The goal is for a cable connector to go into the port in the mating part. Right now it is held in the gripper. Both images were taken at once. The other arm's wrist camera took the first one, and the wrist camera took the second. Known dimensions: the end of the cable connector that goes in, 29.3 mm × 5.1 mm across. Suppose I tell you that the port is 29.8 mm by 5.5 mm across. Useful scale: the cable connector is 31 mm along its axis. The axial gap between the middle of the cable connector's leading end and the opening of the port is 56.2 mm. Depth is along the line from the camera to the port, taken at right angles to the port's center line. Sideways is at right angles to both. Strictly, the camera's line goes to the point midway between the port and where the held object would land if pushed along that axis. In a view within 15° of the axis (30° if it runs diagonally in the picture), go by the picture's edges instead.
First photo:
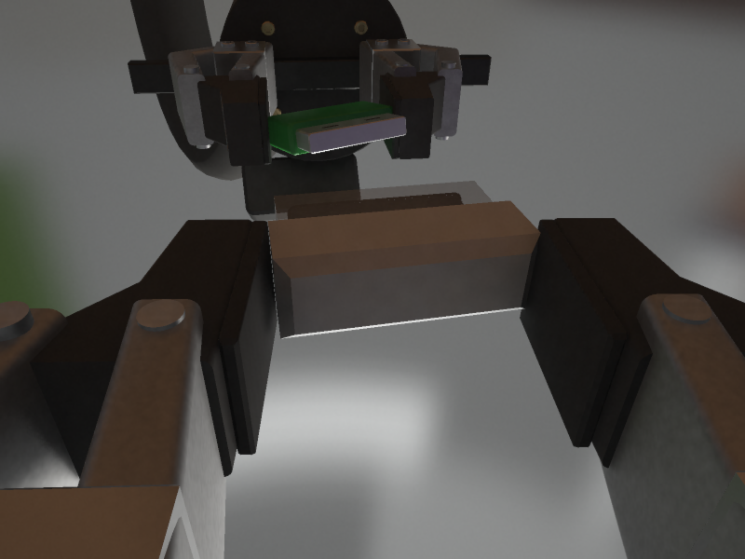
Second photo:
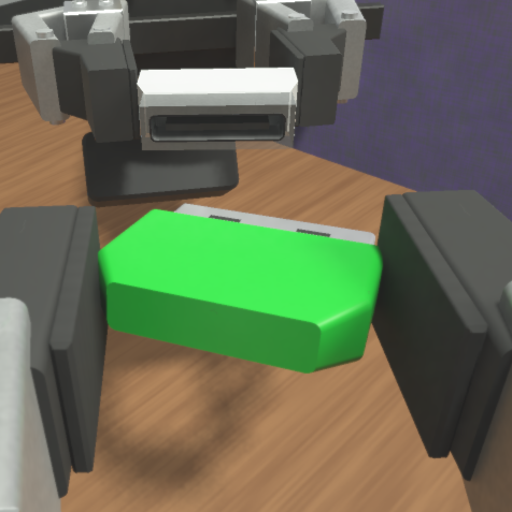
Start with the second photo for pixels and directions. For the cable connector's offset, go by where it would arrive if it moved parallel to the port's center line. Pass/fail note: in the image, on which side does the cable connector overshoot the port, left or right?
Right

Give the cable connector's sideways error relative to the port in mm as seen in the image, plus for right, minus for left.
+9 mm

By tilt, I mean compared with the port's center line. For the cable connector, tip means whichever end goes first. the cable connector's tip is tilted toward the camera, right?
no
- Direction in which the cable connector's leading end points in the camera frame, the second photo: [0.35, -0.40, 0.84]
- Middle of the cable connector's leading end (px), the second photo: (273,232)
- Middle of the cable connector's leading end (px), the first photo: (360,134)
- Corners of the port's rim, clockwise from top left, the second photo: (150,117), (284,115), (282,138), (152,140)

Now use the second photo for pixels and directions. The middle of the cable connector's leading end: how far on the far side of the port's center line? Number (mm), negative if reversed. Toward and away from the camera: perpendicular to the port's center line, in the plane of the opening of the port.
-5

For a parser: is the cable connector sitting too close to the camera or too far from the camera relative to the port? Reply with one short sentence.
It is too close to the camera.
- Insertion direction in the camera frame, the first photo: [0.21, 0.55, -0.81]

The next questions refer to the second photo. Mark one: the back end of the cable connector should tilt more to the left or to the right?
right

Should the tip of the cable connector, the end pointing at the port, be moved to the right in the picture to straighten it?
No
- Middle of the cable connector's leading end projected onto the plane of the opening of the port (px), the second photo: (254,103)
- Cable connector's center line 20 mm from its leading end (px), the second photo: (234,287)

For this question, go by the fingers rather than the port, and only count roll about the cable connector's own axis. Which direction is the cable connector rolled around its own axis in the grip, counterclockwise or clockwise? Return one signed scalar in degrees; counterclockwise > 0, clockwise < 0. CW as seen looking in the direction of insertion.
-4.1
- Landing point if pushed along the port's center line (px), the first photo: (419,239)
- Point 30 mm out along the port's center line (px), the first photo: (346,152)
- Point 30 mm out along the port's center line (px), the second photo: (217,187)
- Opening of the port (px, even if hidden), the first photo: (376,215)
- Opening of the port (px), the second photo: (217,128)

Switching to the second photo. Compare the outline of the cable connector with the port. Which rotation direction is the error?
Clockwise

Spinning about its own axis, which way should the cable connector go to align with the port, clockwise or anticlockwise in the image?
It should go anticlockwise.

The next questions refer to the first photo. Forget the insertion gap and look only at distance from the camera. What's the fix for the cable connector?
Move it toward the camera.
